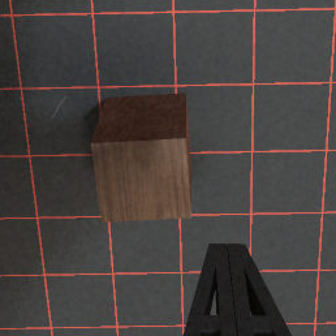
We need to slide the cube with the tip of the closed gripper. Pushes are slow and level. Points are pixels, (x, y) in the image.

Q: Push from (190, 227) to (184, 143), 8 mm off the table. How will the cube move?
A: It slides, and turns counterclockwise by about 20° (seen from above).
